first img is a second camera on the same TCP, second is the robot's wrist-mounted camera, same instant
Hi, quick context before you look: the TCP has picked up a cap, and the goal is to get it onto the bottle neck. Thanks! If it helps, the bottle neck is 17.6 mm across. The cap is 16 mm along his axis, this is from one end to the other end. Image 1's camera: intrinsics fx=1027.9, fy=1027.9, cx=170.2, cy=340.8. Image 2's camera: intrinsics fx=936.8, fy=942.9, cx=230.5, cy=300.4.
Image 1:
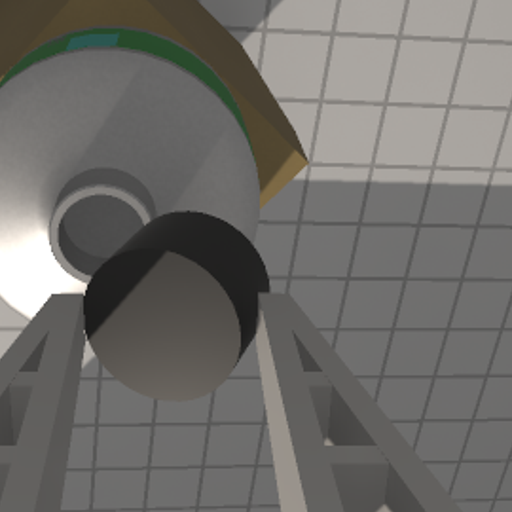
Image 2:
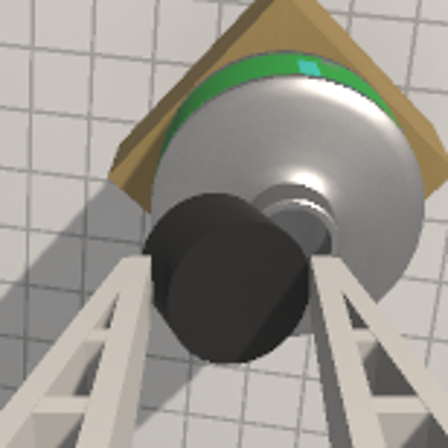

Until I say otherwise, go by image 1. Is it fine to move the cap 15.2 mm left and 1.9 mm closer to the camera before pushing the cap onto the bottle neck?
No. Swing the cap's rear end 20° right and 3° closer to the camera, pivoting on its leading end. Then make that move, and slide it straight on.
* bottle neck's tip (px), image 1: (101, 237)
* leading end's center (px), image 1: (195, 284)
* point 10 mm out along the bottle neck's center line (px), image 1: (98, 259)
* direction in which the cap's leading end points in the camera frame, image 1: [0.35, -0.44, 0.83]
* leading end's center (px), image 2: (208, 260)
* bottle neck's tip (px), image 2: (292, 246)
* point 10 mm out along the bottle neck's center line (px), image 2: (295, 268)
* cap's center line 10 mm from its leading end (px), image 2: (228, 282)
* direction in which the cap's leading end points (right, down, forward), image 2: [-0.35, -0.38, 0.86]
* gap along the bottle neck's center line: 13.0 mm
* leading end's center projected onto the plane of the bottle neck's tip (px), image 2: (209, 231)
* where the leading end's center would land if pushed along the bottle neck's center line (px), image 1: (193, 253)
